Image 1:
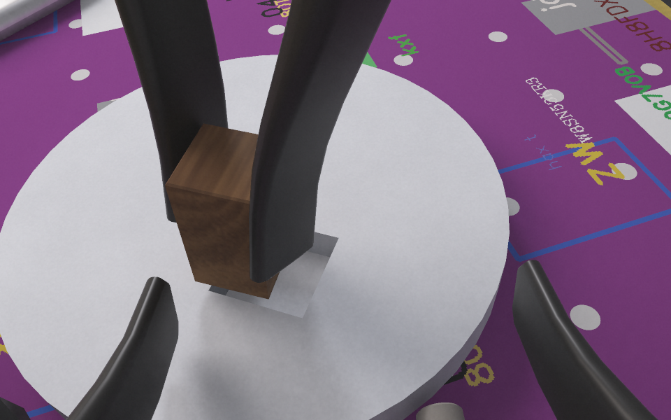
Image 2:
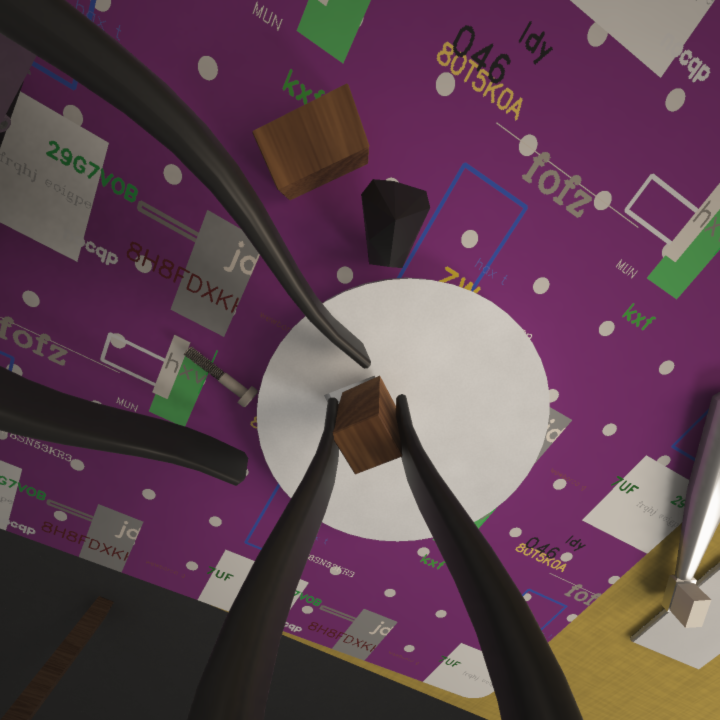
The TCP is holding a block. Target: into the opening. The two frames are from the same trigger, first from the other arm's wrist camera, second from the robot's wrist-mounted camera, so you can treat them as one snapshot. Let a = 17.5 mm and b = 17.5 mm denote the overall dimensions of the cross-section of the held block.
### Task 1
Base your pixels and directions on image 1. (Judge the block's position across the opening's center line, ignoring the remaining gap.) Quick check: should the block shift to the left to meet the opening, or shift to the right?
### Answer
It should shift to the right.
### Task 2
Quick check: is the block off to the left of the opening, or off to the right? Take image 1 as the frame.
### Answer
It's off to the left.
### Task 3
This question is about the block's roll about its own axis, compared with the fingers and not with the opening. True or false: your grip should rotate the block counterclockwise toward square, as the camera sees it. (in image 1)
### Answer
False
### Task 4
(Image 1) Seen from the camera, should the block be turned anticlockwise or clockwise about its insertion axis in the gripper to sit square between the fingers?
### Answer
Clockwise
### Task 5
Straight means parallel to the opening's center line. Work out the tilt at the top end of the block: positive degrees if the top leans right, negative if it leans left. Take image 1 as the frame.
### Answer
+3.4°
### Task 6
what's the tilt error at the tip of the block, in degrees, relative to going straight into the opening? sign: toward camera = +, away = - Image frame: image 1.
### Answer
-2.4°
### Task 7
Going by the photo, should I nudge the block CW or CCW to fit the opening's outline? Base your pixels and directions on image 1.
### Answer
Nudge it 4.7° CW.
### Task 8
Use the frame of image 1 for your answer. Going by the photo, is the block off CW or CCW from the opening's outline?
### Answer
It's off 4.7° CCW.
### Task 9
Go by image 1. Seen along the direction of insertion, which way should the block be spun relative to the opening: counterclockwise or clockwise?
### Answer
It should be spun clockwise.
